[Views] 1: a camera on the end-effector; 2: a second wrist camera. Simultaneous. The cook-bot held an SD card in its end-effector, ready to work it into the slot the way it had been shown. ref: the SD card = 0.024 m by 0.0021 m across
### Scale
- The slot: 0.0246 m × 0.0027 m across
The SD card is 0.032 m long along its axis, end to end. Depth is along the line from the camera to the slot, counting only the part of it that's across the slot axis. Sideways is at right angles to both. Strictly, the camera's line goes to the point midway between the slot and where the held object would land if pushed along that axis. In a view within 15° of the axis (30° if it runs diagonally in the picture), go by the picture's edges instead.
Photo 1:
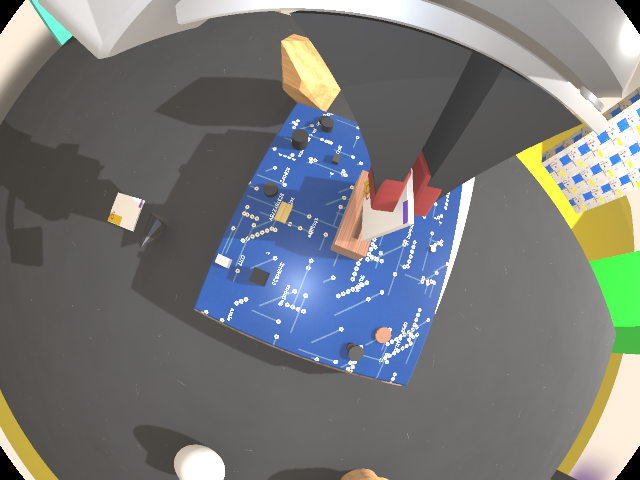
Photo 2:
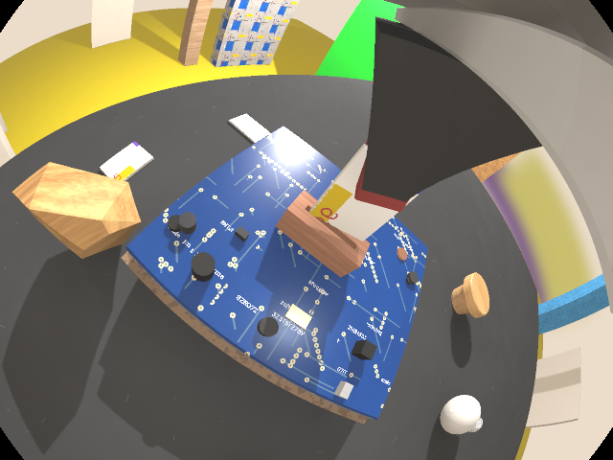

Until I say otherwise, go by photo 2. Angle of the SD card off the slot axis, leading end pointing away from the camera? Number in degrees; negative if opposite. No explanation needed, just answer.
-8
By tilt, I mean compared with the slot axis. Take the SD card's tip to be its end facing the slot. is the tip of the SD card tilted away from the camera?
no
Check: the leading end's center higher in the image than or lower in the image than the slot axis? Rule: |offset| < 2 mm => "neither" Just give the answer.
neither
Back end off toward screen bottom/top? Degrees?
Toward screen top, 2°
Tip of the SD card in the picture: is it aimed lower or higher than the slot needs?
lower
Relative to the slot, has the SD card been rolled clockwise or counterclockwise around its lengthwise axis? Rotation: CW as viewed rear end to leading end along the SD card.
counterclockwise
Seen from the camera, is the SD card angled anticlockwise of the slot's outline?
Yes
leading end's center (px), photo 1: (365, 211)
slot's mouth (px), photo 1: (364, 210)
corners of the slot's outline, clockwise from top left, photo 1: (370, 184), (376, 186), (357, 239), (351, 237)
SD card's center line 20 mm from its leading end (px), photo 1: (389, 194)
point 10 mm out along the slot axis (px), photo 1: (371, 201)
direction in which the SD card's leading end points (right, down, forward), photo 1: [-0.22, 0.15, 0.96]
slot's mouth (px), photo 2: (331, 227)
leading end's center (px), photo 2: (337, 226)
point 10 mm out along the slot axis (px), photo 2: (346, 214)
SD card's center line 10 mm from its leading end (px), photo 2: (353, 210)
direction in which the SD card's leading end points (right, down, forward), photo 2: [-0.47, 0.53, 0.70]
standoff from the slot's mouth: 2.4 mm
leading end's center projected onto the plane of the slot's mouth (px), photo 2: (334, 229)
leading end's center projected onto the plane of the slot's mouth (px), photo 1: (363, 212)
